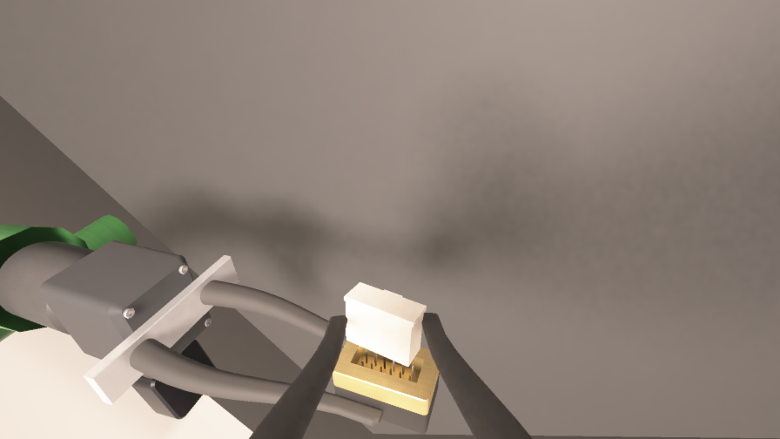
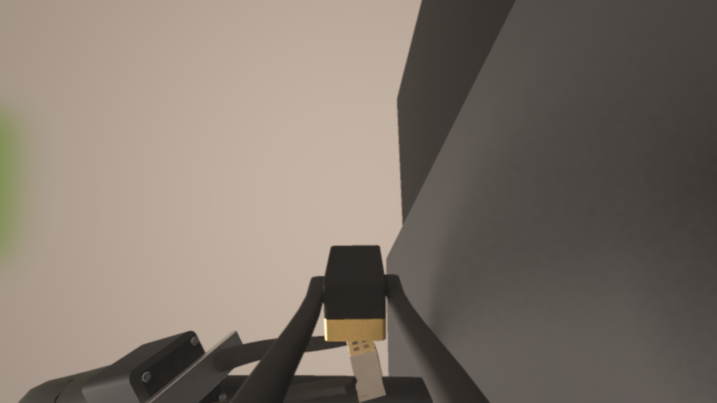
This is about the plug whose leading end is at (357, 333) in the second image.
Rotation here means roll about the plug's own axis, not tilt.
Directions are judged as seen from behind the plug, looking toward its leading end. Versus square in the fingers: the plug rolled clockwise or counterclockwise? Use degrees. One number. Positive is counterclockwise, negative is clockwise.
-30
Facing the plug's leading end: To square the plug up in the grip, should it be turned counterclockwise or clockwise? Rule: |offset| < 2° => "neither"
clockwise
